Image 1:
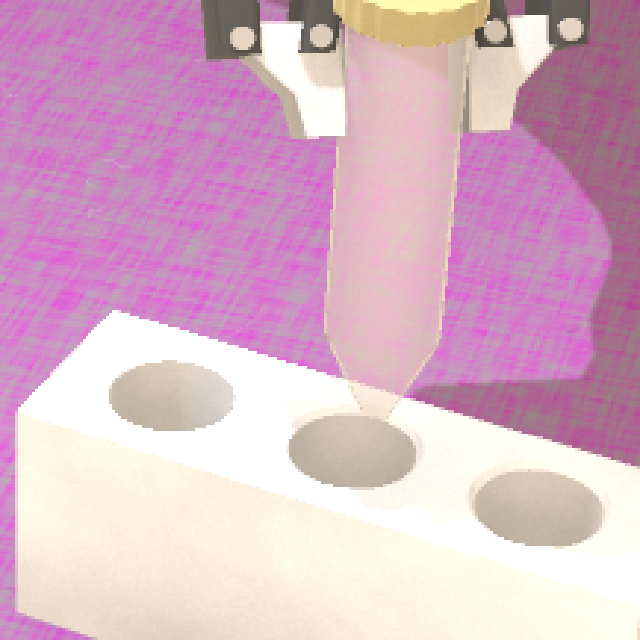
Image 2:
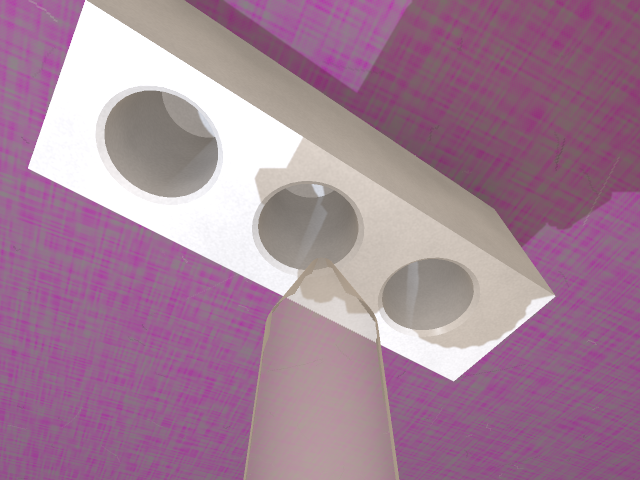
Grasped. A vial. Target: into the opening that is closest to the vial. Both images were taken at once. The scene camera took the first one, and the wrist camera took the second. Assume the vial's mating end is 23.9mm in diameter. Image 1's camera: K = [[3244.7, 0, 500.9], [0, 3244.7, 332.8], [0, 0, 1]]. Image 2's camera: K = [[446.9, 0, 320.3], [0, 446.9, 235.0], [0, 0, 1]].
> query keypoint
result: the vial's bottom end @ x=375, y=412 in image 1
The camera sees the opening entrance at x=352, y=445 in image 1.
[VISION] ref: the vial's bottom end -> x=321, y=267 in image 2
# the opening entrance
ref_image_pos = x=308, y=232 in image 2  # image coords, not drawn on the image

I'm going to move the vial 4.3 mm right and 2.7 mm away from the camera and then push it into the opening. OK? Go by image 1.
No. That move goes the wrong way. Swing the vial's back end 3 degrees away from the camera, pivoting on its tip. Shift the vial 4.3 mm left and 2.7 mm away from the camera. Then guide it straight in.

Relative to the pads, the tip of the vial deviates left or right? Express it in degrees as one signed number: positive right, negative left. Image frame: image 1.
0
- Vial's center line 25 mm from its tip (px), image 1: x=383, y=316
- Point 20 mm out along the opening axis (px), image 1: x=358, y=367
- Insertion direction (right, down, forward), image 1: [-0.08, 0.83, 0.55]
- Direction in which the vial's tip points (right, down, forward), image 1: [-0.09, 0.79, 0.60]
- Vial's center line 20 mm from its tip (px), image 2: x=321, y=325
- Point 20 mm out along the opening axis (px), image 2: x=306, y=277
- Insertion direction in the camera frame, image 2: [0.00, -0.52, 0.85]
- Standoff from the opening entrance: 11.0 mm
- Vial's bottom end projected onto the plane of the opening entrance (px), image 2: x=321, y=243
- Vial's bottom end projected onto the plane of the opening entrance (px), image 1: x=372, y=454
